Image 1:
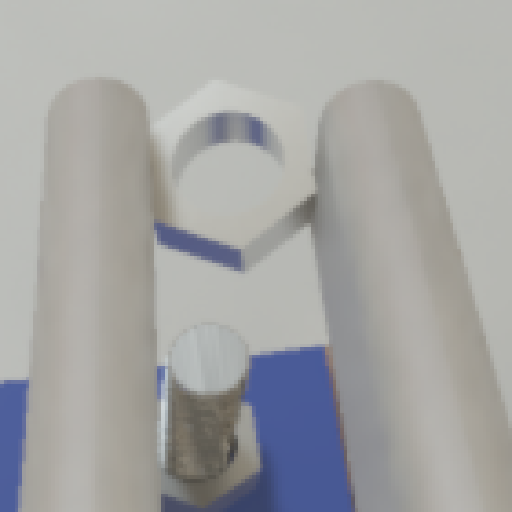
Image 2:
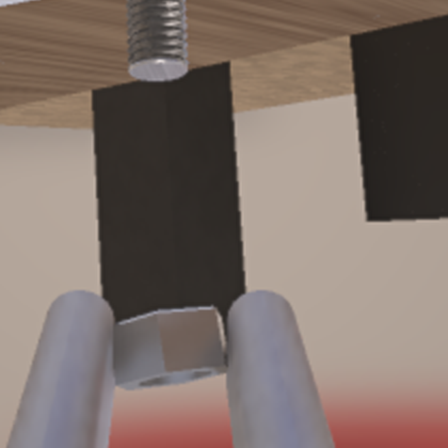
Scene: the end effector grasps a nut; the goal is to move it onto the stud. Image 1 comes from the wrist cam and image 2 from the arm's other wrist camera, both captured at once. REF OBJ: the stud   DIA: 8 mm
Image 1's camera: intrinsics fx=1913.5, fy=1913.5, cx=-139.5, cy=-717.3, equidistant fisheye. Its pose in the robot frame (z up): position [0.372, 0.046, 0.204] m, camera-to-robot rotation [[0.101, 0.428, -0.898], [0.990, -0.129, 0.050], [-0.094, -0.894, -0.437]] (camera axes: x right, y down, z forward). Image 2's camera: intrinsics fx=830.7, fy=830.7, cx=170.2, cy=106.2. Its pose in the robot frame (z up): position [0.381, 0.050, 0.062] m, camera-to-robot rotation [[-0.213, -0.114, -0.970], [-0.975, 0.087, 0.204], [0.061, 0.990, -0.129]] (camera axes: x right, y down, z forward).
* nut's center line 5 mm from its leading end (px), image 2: (172, 362)
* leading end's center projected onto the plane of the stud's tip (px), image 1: (210, 335)
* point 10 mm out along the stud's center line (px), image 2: (161, 147)
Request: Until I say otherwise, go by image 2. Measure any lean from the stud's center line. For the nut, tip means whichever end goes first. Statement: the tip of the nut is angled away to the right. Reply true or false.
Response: false
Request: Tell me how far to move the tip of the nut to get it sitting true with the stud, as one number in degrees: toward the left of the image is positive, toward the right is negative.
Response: -7°
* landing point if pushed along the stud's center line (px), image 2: (157, 78)
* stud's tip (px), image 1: (208, 358)
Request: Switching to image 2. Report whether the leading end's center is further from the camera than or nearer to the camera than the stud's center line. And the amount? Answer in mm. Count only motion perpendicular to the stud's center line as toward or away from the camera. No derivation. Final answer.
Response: 2.5 mm further
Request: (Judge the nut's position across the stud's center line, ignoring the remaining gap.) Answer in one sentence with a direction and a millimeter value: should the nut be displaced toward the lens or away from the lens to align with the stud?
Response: It should be displaced 2.5 mm toward the lens.
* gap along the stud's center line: 31.0 mm
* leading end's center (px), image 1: (232, 191)
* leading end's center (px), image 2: (166, 320)
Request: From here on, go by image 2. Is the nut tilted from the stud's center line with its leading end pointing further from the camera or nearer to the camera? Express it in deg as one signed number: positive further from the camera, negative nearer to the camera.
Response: 8
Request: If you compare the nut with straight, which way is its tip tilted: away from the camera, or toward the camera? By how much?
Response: Away from the camera, 8 degrees
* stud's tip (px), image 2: (158, 71)
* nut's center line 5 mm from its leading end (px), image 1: (228, 170)
